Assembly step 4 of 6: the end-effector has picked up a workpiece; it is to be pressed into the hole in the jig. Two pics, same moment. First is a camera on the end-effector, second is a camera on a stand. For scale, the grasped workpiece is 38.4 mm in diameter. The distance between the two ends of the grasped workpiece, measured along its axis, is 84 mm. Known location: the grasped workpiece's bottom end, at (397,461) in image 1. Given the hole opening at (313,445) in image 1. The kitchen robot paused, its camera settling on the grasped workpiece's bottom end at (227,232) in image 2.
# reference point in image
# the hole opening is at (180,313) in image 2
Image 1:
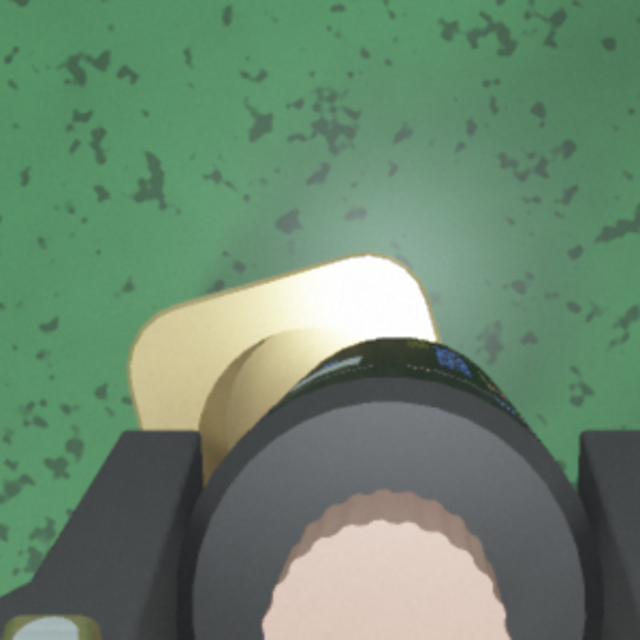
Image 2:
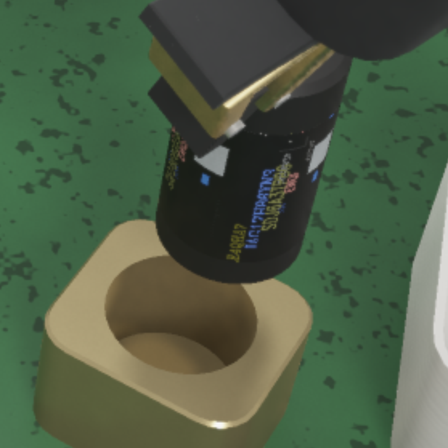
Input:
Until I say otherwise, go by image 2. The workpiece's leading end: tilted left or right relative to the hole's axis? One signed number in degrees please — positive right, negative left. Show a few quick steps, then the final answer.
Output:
Leading end at (227,232)
30 mm back along its center line: (245,154)
If it were straight, that would be at (246,153)
The difference has a component of 0.6 px left
At about 4.06 px/mm, that's 0.6 / 4.06 = 0.1 mm
Its tail end leans asin(0.1 / 30) = 0° that way
Answer: 0

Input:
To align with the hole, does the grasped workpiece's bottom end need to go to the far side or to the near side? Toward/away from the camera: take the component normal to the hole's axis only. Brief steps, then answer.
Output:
Leading end at (227,232), hole at (180,313)
Gap along the axis ≈ 21.7 mm
Pushed straight in, it lands at (215,285)
Its miss has a component of 35.1 px to the far side
Scale that way ≈ 2.82 px/mm
Offset = 35.1 / 2.82 = 12.4 mm
Answer: Near side

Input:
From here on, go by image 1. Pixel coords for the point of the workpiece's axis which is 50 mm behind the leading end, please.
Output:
(392,541)

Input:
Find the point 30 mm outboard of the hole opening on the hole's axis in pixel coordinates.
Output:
(299,477)

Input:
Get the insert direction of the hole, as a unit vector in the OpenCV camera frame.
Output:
[0.00, 0.13, 0.99]

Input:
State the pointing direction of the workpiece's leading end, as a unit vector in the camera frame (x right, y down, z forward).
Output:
[0.02, 0.12, 0.99]

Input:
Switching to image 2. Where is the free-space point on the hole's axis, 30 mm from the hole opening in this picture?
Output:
(197,238)

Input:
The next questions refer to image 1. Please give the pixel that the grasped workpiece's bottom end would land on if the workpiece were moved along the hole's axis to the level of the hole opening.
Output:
(396,440)
